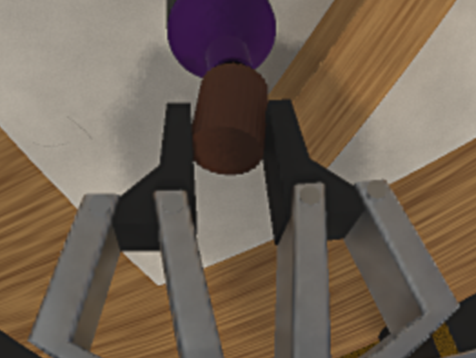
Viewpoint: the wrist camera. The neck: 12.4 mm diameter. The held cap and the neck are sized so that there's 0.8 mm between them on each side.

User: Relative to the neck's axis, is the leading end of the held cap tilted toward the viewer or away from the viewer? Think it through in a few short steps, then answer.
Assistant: Leading end at [234, 89]
20 mm back along its center line: [226, 145]
If it were straight, that would be at [244, 134]
The difference has a component of 8.6 px away from the viewer
At about 3.26 px/mm, that's 8.6 / 3.26 = 2.6 mm
Its tail end leans asin(2.6 / 20) = 7° that way, so its leading end points toward the viewer
=> toward

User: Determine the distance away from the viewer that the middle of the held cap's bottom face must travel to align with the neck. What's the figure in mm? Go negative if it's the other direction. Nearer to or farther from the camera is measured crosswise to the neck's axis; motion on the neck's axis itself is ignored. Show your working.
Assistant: Leading end at [234, 89], neck at [232, 76]
Gap along the axis ≈ 5.9 mm
Pushed straight on, it lands at [231, 77]
Its miss has a component of 0.6 px away from the viewer
Scale that way ≈ 3.07 px/mm
Offset = 0.6 / 3.07 = 0.2 mm
=> -0.2

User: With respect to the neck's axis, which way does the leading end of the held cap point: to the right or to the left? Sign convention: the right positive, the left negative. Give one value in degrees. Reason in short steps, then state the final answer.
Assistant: Leading end at [234, 89]
20 mm back along its center line: [226, 145]
If it were straight, that would be at [244, 134]
The difference has a component of 20.0 px to the left
At about 4.21 px/mm, that's 20.0 / 4.21 = 4.8 mm
Its tail end leans asin(4.8 / 20) = 14° that way, so its leading end points to the right
=> 14

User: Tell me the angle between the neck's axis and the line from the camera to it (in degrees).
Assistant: 32°

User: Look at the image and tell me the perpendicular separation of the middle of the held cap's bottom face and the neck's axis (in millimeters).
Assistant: 0.2 mm
